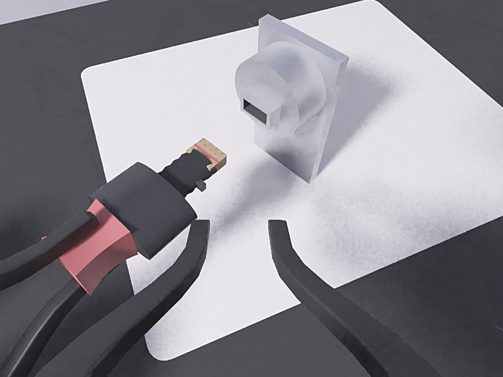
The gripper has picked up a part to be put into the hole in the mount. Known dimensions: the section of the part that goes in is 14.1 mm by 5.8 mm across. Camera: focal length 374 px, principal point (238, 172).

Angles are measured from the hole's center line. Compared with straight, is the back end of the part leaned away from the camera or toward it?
Toward the camera
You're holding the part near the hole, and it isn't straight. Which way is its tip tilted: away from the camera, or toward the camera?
away
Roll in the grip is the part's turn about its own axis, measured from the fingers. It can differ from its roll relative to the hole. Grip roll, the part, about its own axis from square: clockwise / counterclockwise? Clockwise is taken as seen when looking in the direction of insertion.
Clockwise
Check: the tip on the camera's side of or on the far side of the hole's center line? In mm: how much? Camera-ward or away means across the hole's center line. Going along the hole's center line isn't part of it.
7.6 mm to the camera's side
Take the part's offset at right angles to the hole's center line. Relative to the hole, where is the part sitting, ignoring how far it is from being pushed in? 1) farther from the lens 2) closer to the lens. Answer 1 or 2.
2
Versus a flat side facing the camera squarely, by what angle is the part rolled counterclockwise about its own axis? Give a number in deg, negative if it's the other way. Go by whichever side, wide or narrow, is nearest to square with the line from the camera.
30
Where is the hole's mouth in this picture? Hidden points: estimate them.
(254, 111)
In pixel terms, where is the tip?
(215, 150)
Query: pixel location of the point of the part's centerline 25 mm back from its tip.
(171, 184)
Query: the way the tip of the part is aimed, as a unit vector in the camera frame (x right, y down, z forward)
[0.66, -0.58, 0.48]
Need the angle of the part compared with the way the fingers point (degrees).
0
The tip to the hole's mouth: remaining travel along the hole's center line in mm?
32.2 mm
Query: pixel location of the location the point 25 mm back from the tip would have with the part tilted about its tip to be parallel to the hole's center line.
(169, 184)
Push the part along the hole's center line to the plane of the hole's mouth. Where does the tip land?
(265, 112)
